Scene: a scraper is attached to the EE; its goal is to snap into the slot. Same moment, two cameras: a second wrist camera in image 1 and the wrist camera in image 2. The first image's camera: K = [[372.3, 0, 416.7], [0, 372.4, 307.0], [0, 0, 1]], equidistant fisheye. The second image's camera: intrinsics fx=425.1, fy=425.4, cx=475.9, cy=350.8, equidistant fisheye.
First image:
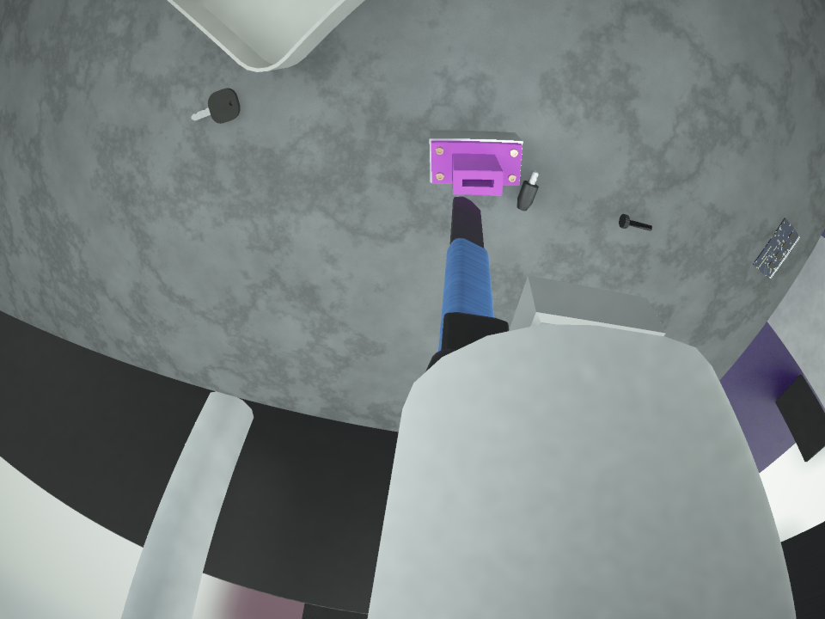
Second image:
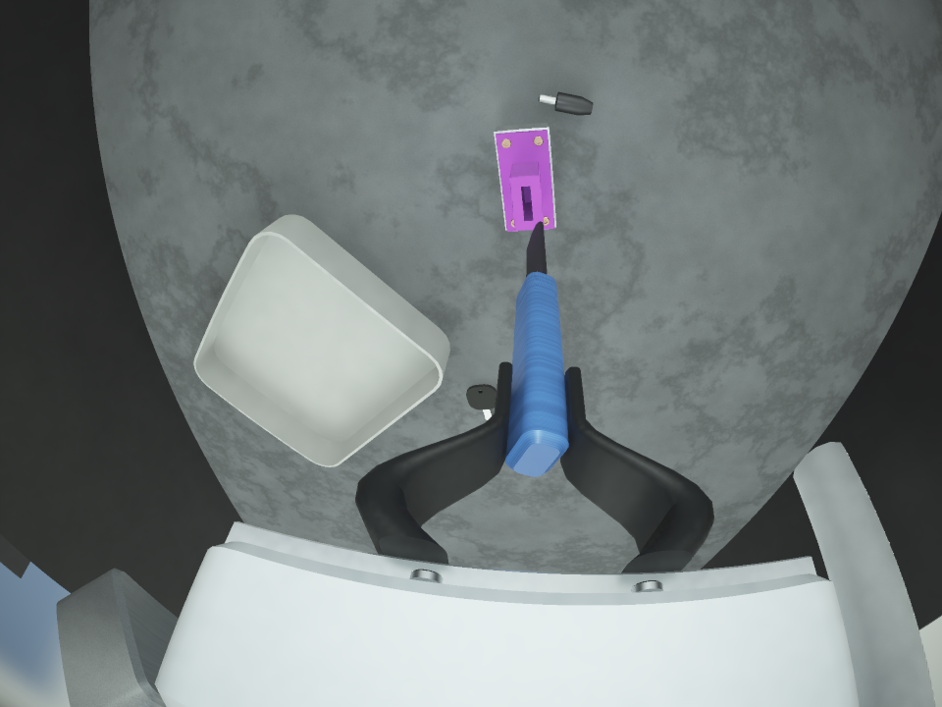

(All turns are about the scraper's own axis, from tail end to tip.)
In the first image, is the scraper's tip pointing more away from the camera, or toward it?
away

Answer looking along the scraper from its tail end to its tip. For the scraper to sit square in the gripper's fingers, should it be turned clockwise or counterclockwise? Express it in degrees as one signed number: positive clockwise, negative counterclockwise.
-19

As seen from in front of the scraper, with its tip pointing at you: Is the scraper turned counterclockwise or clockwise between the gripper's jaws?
counterclockwise

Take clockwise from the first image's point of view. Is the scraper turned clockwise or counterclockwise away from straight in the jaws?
clockwise
